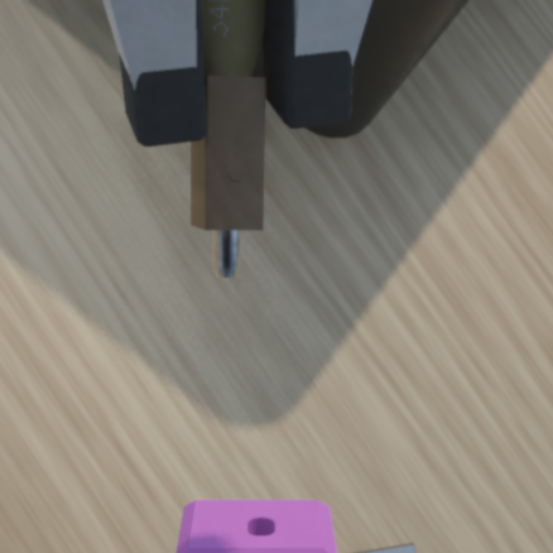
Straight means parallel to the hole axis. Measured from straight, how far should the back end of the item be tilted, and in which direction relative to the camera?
5.4°, toward the camera
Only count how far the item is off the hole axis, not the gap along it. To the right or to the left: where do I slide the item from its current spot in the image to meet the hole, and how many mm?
To the right, 3.5 mm
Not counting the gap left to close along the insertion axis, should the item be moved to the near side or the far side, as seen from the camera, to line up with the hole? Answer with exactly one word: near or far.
near
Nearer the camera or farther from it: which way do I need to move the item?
Nearer the camera.
